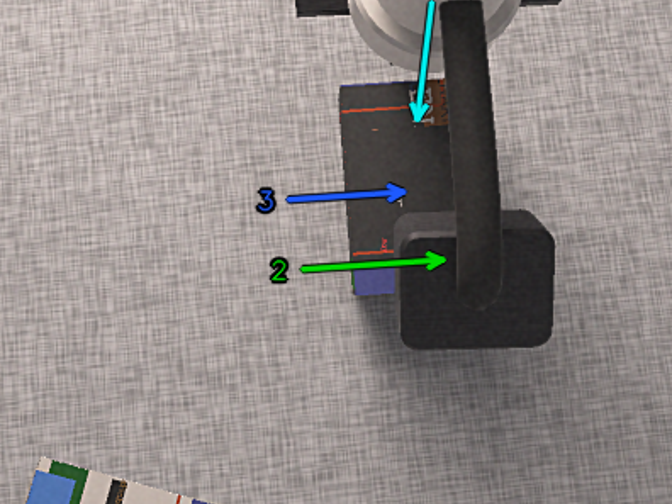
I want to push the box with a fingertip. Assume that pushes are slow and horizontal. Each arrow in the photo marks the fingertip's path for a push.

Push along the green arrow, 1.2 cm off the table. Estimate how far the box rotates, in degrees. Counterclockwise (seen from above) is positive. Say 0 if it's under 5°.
39
